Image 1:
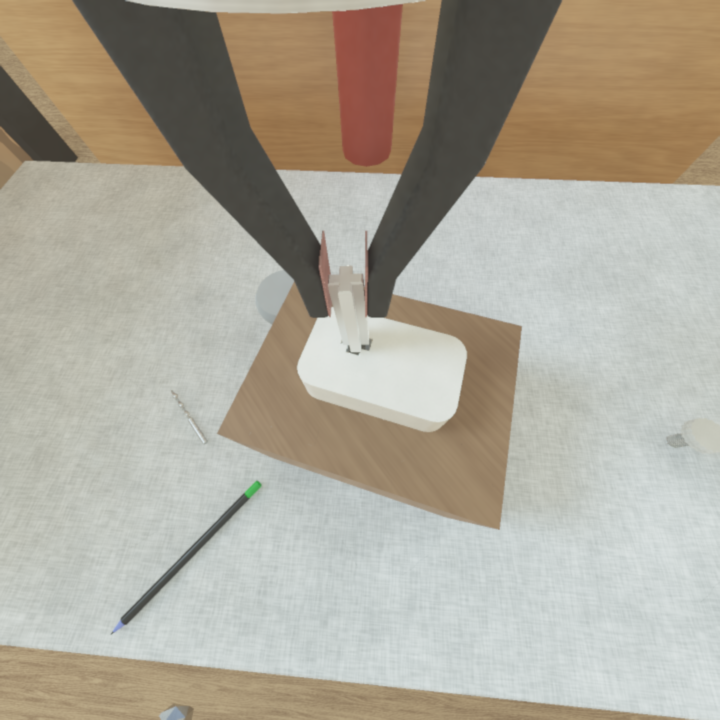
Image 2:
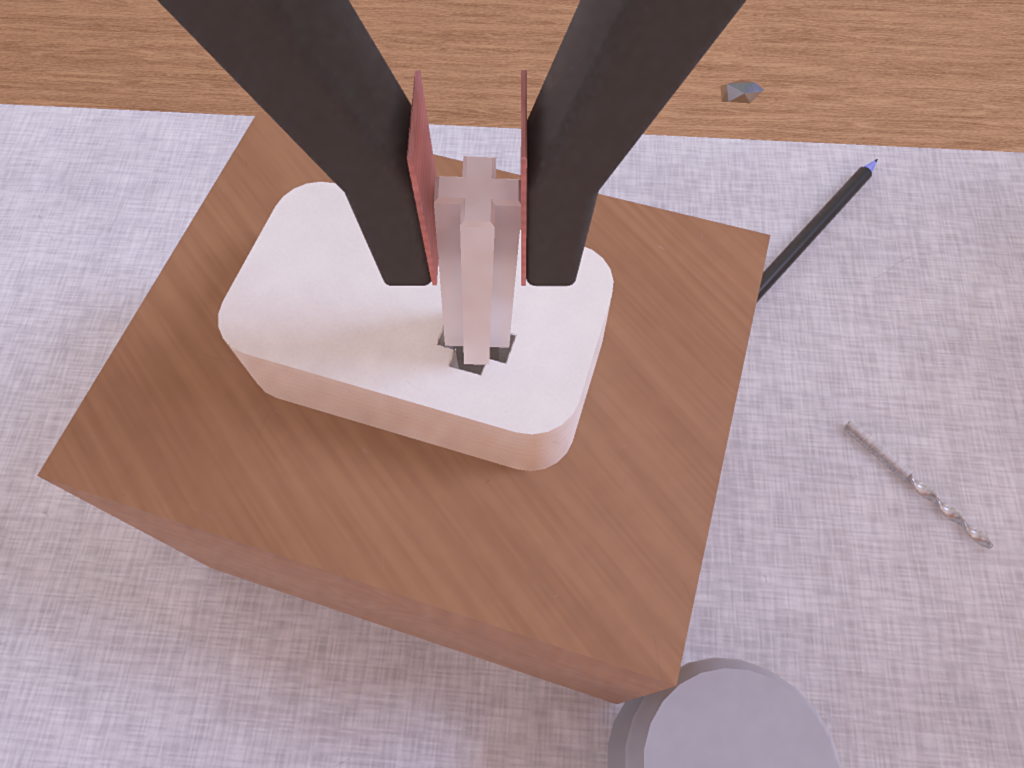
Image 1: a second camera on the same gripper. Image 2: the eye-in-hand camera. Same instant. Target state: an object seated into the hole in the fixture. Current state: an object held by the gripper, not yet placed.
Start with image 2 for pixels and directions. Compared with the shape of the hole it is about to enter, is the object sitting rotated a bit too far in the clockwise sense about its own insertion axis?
No
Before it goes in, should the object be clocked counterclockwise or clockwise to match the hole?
clockwise
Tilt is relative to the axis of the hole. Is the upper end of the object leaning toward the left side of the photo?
No
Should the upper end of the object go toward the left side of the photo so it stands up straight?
Yes
